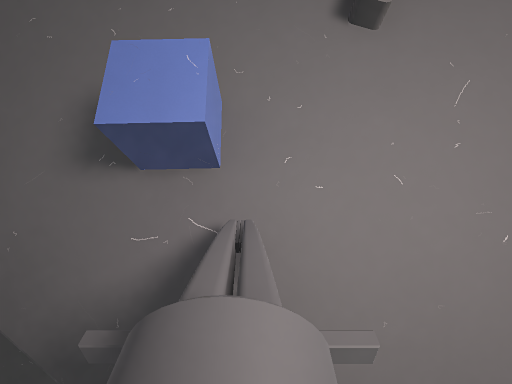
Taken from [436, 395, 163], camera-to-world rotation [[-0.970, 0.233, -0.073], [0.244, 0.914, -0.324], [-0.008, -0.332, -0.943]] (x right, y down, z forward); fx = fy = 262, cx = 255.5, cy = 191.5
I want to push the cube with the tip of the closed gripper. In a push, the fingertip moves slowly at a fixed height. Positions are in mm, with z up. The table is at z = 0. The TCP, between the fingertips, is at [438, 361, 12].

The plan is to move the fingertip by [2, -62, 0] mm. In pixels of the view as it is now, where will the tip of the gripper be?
[216, 135]

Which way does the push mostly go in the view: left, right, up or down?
up

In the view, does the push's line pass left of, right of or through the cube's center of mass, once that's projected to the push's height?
Right of it

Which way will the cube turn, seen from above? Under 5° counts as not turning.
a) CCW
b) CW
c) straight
a

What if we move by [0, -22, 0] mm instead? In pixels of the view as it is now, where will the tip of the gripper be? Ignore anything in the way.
[232, 190]

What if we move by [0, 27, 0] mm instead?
[252, 271]
